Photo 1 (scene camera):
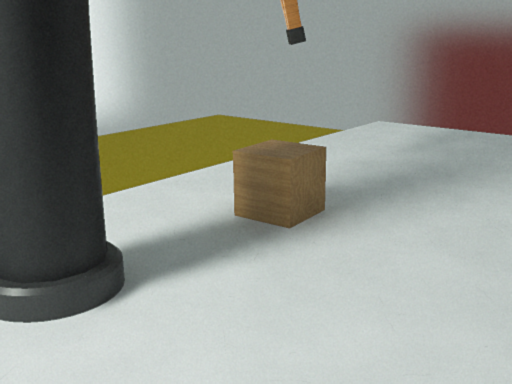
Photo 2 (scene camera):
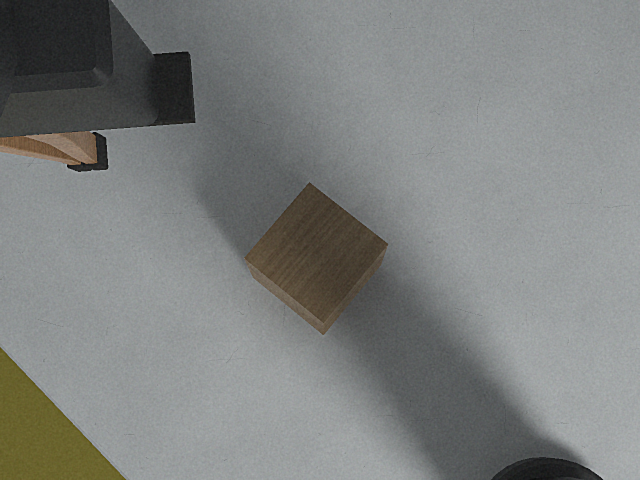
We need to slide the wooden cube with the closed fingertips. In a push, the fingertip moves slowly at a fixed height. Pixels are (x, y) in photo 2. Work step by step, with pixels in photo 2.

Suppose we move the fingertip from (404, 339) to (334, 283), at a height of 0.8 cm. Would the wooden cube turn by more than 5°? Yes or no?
Center of mass: (316, 261)
The line of the push goes through the center of mass.
That leaves almost no lever to turn it.
Answer: No
